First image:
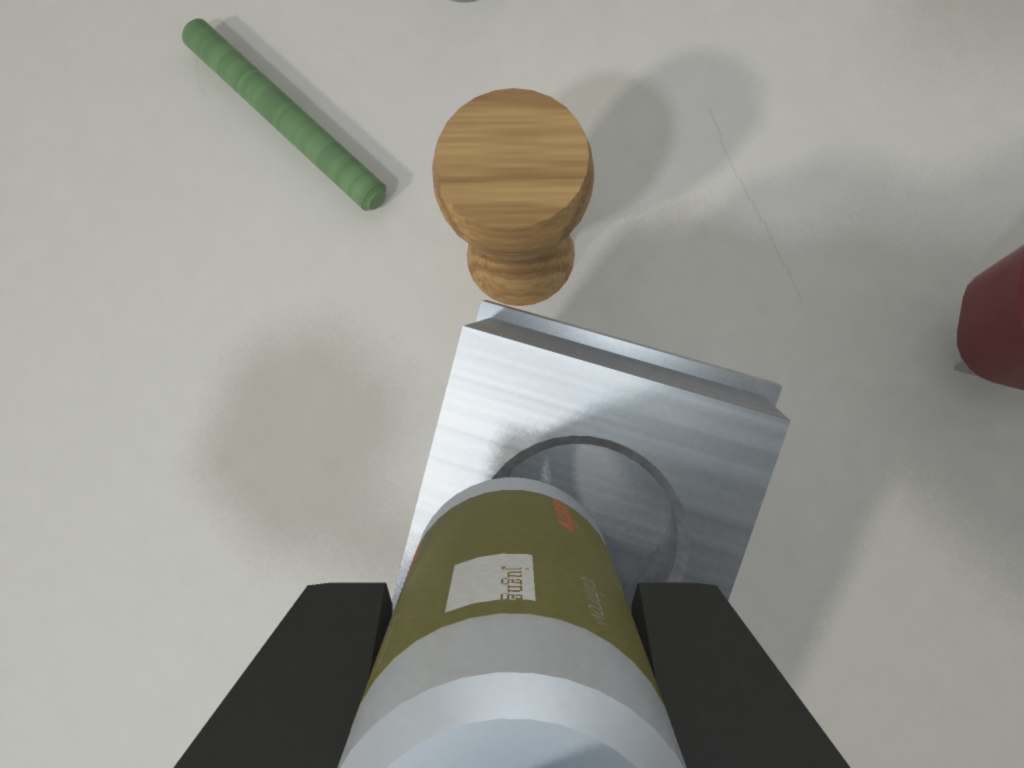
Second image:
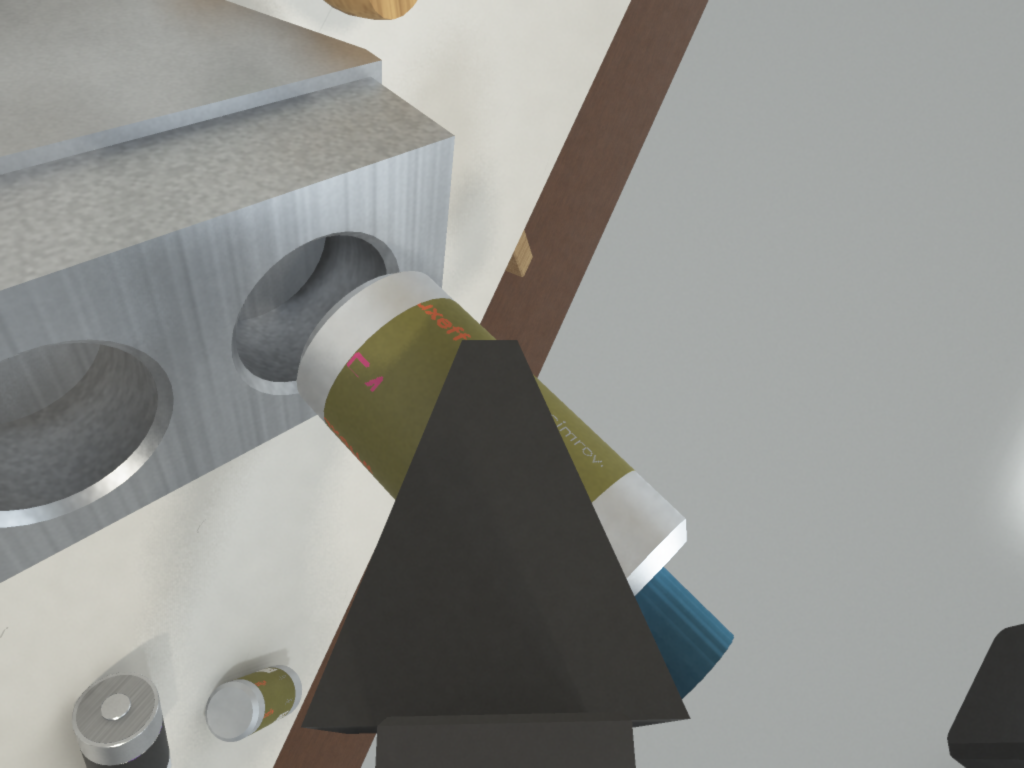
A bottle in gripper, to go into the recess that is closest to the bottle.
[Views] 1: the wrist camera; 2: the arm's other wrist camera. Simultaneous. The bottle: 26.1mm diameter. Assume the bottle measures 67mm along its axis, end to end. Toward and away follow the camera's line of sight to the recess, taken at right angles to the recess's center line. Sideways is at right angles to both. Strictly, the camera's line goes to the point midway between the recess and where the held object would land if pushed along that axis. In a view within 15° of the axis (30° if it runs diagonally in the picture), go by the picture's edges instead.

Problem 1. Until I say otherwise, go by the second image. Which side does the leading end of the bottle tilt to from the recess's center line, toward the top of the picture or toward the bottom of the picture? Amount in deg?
up, 1°
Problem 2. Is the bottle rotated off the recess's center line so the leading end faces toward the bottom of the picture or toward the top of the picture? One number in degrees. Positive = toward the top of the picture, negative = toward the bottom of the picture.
1
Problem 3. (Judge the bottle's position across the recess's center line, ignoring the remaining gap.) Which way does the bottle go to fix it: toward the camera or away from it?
Away from the camera, 8 mm.
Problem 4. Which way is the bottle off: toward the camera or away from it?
Toward the camera, 8 mm.
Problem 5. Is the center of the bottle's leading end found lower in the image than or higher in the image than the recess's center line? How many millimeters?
higher, 3 mm
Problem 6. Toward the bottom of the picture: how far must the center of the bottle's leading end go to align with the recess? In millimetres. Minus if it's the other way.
3
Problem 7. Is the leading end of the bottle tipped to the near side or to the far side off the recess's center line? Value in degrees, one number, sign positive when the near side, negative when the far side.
9
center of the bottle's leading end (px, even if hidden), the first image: (511, 567)
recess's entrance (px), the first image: (579, 540)
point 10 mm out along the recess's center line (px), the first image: (574, 565)
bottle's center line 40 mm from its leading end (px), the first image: (511, 742)
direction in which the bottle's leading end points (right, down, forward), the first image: [0.00, -0.13, 0.99]
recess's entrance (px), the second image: (321, 317)
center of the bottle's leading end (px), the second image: (361, 331)
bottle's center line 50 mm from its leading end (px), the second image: (601, 575)
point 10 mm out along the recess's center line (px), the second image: (357, 351)
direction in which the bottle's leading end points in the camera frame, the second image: [-0.69, -0.66, 0.29]
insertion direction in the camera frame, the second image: [-0.68, -0.60, 0.43]
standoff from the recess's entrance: 14 mm
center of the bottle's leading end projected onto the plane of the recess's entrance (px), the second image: (310, 283)
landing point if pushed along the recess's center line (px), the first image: (525, 534)
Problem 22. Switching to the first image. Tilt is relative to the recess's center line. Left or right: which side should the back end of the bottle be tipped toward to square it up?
Left
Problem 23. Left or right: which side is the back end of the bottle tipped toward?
Right
